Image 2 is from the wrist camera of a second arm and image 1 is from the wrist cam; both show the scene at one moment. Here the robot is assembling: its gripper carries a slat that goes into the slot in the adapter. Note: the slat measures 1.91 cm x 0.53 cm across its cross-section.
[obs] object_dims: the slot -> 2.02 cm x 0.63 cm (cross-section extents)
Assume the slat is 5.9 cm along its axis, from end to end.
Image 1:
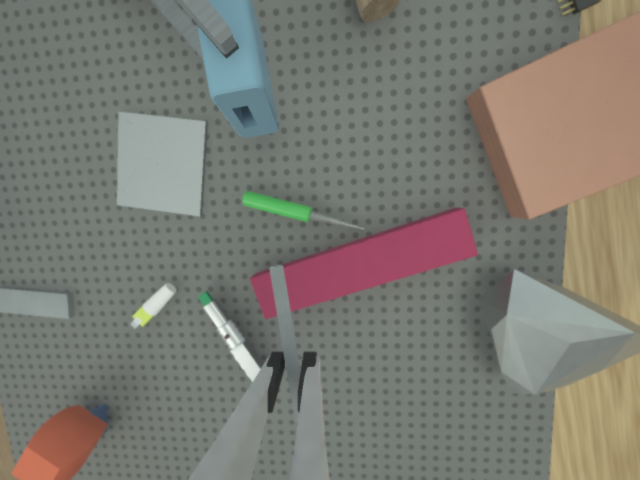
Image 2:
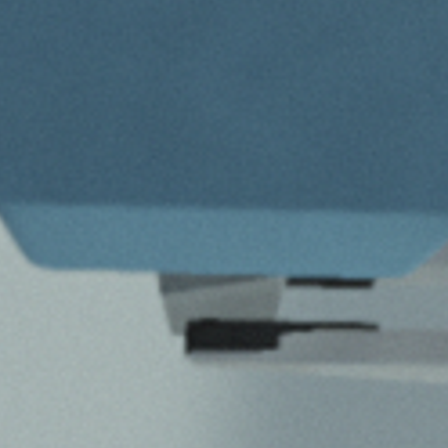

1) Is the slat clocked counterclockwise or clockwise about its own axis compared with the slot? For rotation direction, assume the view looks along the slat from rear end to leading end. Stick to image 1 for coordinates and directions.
Clockwise

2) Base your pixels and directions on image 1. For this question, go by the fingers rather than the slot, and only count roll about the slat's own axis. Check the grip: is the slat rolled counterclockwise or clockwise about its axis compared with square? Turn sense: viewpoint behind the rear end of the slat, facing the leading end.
Clockwise

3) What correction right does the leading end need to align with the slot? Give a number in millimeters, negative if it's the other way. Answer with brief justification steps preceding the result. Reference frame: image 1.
Leading end at (275, 265), slot at (245, 117)
Gap along the axis ≈ 64.2 mm
Pushed straight in, it lands at (247, 115)
Its miss has a component of 1.8 px right
Scale that way ≈ 2.4 px/mm
Offset = 1.8 / 2.4 = 0.8 mm
So: -0.8

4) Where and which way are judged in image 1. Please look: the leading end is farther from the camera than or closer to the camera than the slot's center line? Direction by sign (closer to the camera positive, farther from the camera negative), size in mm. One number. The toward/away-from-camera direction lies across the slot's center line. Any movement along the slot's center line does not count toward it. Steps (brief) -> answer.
Leading end at (275, 265), slot at (245, 117)
Gap along the axis ≈ 64.2 mm
Pushed straight in, it lands at (247, 115)
Its miss has a component of 2.0 px closer to the camera
Scale that way ≈ 1.07 px/mm
Offset = 2.0 / 1.07 = 1.9 mm
So: 1.9

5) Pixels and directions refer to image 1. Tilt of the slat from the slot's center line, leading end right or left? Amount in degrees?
1° right

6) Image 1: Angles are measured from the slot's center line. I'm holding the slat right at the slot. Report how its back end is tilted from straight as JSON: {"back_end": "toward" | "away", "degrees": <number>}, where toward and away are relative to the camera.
{"back_end": "toward", "degrees": 2}

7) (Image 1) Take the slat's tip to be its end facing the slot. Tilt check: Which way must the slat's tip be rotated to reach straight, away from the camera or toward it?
The tip must be rotated 2° toward the camera.
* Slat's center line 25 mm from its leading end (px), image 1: (285, 325)
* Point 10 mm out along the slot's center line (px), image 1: (250, 140)
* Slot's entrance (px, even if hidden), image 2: (224, 203)
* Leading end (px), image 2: (221, 268)
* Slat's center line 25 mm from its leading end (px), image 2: (221, 290)
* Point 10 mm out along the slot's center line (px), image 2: (221, 217)
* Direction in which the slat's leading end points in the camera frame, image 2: [-0.02, -0.24, -0.97]
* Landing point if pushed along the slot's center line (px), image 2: (239, 194)

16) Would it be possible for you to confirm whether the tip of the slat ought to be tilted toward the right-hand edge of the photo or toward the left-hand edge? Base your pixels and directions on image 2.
It ought to be tilted toward the right-hand edge.

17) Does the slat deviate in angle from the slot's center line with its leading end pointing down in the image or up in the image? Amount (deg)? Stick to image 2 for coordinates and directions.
1° up
